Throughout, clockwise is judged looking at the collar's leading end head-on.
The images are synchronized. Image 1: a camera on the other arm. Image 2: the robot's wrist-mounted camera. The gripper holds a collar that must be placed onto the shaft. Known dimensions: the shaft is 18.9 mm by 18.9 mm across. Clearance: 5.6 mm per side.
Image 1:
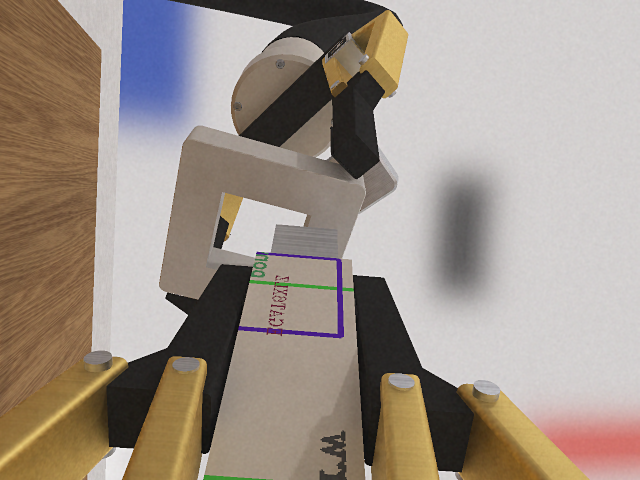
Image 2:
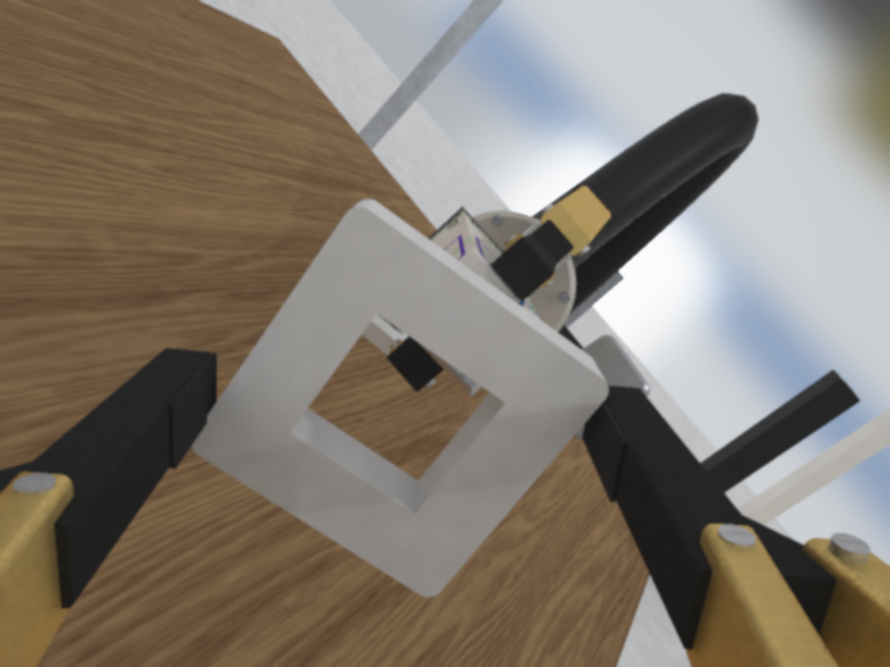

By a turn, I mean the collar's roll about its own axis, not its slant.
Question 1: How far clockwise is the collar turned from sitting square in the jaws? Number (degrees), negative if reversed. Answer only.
-31
